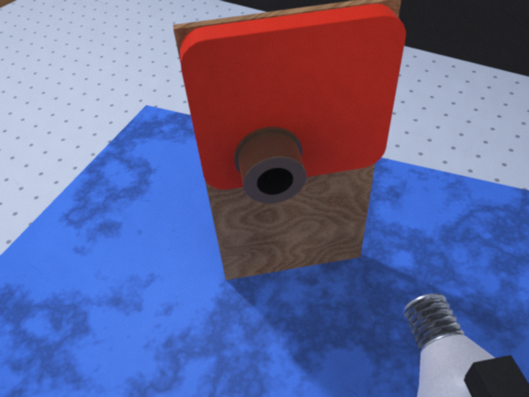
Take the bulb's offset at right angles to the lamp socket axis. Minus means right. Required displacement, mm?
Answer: 40.7 mm

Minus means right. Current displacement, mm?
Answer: -40.7 mm

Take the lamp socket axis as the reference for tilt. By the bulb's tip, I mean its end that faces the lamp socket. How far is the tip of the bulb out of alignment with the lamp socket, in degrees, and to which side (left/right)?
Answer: 2 degrees, left
